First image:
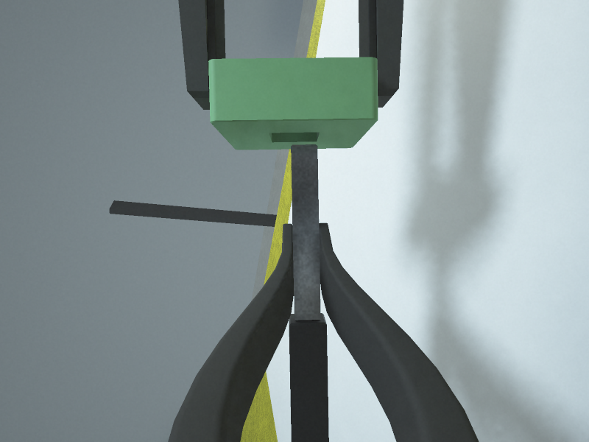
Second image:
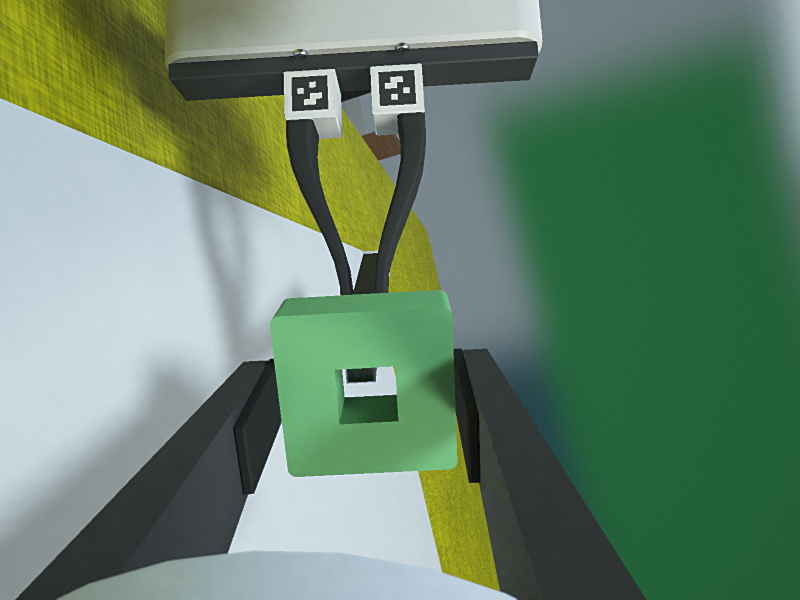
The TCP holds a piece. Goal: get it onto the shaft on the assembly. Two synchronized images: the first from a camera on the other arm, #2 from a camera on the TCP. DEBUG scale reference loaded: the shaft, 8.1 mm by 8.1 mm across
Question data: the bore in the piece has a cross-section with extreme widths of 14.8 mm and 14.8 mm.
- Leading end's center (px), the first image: (294, 137)
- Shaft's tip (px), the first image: (303, 146)
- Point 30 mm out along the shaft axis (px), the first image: (301, 49)
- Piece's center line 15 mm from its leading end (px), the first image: (293, 88)
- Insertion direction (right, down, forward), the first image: [0.02, 1.00, 0.03]
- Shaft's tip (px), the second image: (359, 370)
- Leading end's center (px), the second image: (369, 370)
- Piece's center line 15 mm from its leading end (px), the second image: (366, 394)
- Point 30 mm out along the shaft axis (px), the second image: (351, 421)
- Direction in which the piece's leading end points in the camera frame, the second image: [0.00, -0.28, 0.96]
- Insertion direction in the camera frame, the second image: [0.00, -0.28, 0.96]
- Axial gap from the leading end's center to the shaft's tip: 3 mm
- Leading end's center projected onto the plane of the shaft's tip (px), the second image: (370, 367)
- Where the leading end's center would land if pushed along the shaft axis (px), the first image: (294, 146)
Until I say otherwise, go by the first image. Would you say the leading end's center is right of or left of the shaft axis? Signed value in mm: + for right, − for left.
-3
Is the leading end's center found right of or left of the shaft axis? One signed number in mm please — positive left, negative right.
3
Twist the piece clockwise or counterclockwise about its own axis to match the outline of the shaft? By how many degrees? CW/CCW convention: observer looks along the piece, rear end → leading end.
0 deg
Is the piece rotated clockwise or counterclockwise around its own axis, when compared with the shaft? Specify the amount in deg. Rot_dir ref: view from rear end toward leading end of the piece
0 deg
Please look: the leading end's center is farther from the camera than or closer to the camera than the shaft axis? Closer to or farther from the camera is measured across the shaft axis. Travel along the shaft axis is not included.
Closer
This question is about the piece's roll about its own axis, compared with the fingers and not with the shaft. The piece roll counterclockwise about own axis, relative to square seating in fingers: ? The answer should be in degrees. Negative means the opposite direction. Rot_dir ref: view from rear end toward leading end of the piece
0
